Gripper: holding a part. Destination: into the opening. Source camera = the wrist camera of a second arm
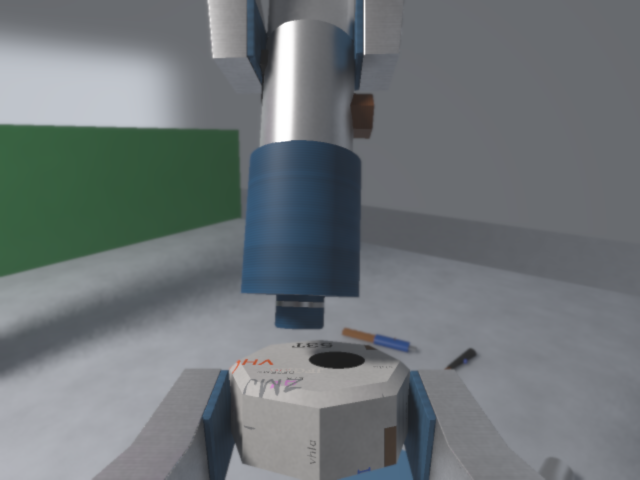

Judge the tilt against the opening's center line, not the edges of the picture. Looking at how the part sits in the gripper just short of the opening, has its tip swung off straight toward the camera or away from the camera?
Its tip has swung 9° toward the camera.

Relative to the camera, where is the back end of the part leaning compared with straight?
Away from the camera

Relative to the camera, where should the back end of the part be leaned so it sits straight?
Toward the camera

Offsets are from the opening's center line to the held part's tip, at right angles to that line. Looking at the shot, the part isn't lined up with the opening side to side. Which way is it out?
Left

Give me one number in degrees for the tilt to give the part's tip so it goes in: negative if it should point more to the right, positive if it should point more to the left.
-2°
